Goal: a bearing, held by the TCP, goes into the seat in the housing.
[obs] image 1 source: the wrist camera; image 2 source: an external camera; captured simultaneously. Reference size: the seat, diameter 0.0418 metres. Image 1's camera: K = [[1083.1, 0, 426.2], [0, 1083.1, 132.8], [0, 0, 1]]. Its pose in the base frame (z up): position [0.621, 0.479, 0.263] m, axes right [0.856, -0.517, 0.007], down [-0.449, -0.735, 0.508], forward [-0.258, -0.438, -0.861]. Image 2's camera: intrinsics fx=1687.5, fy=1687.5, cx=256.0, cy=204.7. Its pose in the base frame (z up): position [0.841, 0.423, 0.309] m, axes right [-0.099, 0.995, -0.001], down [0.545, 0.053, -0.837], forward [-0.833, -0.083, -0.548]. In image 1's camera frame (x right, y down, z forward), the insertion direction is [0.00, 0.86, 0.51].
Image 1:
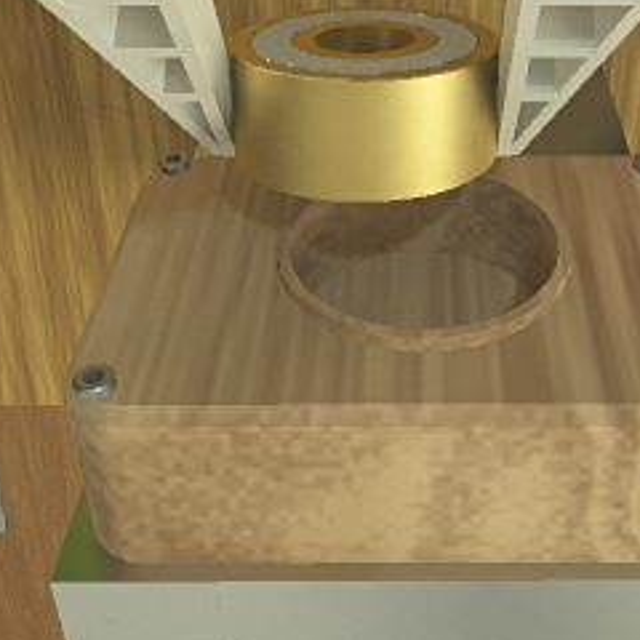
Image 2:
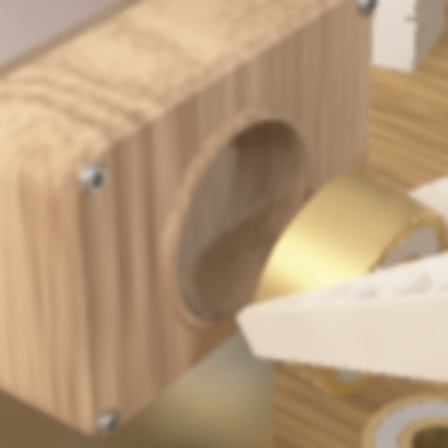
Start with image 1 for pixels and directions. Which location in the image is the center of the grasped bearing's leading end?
(366, 148)
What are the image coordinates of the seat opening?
(424, 239)
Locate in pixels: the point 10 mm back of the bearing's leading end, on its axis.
(365, 88)
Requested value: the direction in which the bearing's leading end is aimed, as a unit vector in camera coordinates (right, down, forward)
[0.00, 0.94, 0.35]
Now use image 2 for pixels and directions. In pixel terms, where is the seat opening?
(244, 221)
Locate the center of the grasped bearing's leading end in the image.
(314, 260)
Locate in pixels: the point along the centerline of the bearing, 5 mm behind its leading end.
(334, 273)
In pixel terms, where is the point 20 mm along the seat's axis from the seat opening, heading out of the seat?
(328, 256)
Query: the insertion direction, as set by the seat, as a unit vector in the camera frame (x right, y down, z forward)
[-0.80, -0.33, 0.50]
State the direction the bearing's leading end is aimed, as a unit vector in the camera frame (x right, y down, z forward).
[-0.79, -0.47, 0.41]
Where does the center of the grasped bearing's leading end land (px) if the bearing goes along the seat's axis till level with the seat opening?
(272, 243)
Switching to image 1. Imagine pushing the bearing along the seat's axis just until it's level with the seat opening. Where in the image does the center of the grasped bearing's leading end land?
(368, 203)
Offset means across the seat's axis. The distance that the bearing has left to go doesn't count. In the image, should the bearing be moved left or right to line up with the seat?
Right
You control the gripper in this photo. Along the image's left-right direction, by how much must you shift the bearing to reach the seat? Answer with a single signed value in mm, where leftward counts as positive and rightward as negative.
-8.8 mm
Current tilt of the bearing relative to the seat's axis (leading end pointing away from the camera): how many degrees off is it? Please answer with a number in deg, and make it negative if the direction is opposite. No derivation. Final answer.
-10
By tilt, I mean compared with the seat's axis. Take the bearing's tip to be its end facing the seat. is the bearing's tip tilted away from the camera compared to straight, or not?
no
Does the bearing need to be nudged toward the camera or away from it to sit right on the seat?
Toward it
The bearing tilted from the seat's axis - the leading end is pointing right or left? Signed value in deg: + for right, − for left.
0
